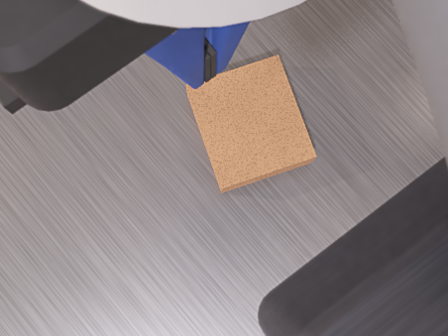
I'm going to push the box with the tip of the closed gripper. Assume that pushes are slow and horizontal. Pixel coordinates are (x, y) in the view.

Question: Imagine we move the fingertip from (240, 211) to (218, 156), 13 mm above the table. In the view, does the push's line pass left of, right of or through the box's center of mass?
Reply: Left of it

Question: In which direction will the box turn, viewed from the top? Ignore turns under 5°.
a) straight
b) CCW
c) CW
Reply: c
